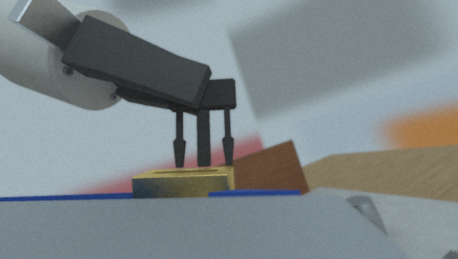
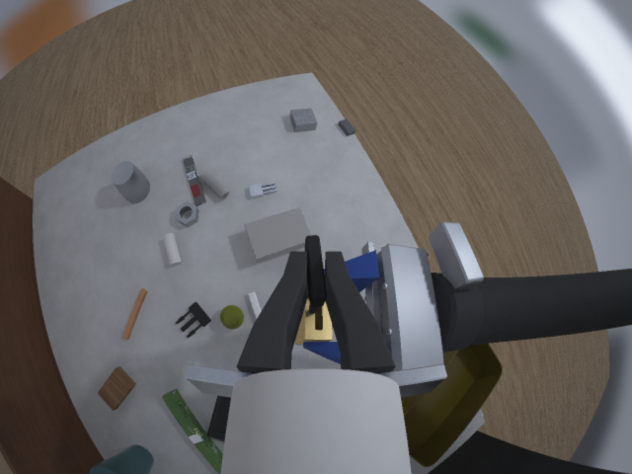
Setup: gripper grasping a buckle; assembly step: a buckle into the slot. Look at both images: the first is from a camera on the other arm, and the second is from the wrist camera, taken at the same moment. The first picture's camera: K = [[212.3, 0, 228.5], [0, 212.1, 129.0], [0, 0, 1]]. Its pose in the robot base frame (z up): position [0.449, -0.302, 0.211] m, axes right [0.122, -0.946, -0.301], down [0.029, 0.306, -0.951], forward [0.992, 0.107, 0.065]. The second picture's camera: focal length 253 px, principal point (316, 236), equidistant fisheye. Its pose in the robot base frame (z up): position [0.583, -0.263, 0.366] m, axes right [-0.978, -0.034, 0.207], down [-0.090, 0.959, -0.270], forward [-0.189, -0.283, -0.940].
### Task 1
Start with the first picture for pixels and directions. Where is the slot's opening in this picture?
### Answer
(184, 171)
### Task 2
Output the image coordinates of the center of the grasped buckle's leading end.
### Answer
(204, 166)
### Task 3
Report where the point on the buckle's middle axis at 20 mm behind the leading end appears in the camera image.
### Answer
(203, 127)
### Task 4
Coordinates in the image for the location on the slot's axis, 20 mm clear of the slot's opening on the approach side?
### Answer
(181, 130)
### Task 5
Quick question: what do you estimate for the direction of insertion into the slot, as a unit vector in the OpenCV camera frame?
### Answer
[0.07, 1.00, 0.01]
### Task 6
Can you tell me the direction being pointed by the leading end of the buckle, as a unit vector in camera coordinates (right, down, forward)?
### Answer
[0.04, 0.99, -0.17]
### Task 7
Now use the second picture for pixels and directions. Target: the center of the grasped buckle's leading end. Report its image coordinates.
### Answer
(310, 293)
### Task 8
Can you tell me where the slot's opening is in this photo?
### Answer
(318, 306)
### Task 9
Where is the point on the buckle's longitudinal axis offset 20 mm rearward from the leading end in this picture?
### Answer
(312, 282)
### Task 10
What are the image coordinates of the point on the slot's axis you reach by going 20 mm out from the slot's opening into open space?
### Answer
(327, 297)
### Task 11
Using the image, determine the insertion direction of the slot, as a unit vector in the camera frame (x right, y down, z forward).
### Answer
[-0.25, 0.49, 0.83]
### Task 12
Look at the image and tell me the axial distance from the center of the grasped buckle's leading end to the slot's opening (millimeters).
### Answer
1.0 mm
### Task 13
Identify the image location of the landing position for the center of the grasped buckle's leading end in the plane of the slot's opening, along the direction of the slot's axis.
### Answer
(310, 293)
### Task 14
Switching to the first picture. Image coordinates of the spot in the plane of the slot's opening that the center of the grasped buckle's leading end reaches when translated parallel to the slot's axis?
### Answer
(204, 168)
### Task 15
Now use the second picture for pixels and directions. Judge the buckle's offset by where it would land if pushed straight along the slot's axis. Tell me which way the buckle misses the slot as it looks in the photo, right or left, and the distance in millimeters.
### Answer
Left, 5.8 millimeters
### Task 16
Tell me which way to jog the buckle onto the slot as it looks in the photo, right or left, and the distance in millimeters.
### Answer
Right, 5.8 millimeters
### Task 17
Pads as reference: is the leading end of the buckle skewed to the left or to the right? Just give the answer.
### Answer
Left
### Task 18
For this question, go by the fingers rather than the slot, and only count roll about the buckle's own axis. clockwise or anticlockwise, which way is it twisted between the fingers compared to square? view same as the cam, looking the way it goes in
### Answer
anticlockwise
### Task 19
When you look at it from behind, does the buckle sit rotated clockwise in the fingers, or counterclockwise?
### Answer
counterclockwise
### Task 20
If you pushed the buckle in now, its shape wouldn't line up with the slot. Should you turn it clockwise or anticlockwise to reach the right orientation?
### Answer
Turn it clockwise.
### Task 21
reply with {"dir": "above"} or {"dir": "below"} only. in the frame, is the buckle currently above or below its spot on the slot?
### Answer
{"dir": "above"}
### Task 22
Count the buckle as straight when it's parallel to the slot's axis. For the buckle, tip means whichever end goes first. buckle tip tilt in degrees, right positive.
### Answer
10
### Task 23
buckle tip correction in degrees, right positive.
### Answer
-10
